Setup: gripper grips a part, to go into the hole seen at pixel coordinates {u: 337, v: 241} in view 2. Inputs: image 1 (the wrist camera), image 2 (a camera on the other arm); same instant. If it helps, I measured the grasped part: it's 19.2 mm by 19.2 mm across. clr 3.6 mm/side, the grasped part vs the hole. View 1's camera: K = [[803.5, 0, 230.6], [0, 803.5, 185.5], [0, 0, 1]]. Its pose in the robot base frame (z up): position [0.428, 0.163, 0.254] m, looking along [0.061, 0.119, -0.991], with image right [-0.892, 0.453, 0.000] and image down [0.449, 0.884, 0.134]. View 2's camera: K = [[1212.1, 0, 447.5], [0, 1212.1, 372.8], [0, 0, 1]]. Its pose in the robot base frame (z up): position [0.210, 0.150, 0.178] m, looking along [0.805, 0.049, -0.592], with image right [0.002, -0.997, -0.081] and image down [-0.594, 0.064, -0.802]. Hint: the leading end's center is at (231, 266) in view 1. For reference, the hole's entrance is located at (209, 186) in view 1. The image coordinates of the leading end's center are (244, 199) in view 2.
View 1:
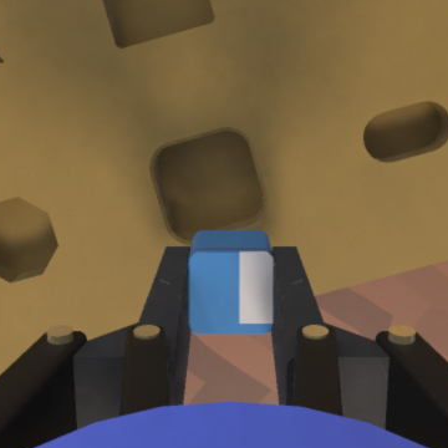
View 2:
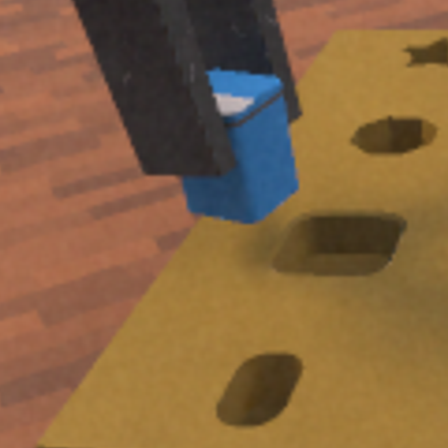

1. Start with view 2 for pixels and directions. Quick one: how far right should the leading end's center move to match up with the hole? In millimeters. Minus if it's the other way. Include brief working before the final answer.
Leading end at (244, 199), hole at (337, 241)
Gap along the axis ≈ 10.4 mm
Pushed straight in, it lands at (252, 240)
Its miss has a component of 83.7 px left
Scale that way ≈ 4.46 px/mm
Offset = 83.7 / 4.46 = 18.8 mm
Final answer: 18.8

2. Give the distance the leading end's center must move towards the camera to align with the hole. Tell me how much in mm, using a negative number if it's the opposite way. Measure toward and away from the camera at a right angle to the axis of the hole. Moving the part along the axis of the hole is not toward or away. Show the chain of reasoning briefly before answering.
Leading end at (244, 199), hole at (337, 241)
Gap along the axis ≈ 10.4 mm
Pushed straight in, it lands at (252, 240)
Its miss has a component of 15.7 px farther from the camera
Scale that way ≈ 2.18 px/mm
Offset = 15.7 / 2.18 = 7.2 mm
Final answer: 7.2

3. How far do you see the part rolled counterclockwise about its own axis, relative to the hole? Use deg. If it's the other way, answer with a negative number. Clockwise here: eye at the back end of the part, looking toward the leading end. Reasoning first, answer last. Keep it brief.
Across its leading end, its midline runs from (209, 192) to (280, 206)
Matched to the hole, that would run from (203, 198) to (285, 200)
So it's rolled about 16° clockwise
Final answer: -16

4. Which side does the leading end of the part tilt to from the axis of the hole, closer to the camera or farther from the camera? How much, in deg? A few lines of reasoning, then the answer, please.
If it were straight, the part would be seen about 63° from end-on
It's seen about 63° from end-on
Its back end leans 63 - 63 = 0°
Final answer: 0°
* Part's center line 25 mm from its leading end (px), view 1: (231, 292)
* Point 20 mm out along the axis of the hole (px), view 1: (206, 197)
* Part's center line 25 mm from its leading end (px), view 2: (222, 93)
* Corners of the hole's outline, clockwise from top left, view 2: (299, 211), (408, 214), (380, 275), (263, 270)
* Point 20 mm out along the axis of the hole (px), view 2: (325, 161)
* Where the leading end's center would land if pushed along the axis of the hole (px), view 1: (231, 257)
